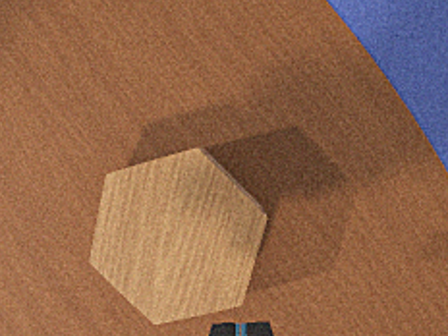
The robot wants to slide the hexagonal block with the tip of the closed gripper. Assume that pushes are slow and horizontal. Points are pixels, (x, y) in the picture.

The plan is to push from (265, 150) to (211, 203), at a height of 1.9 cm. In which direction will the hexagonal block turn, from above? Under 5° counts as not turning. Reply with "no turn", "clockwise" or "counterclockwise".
no turn
